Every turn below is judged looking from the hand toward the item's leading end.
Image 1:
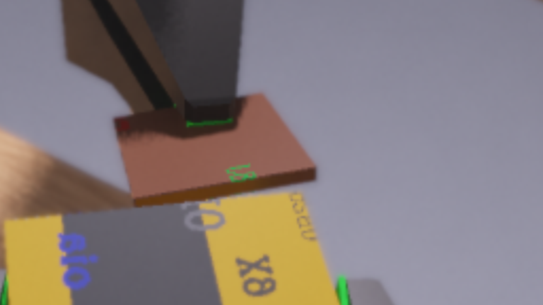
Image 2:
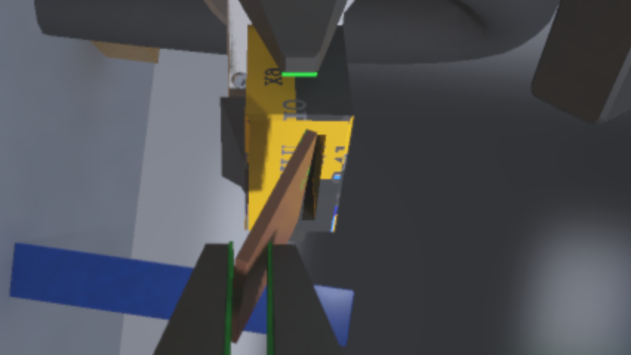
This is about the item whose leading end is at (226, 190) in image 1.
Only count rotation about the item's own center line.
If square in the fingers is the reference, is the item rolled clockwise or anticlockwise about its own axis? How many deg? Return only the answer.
clockwise, 4.8°
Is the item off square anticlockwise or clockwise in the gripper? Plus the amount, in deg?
clockwise, 4.8°
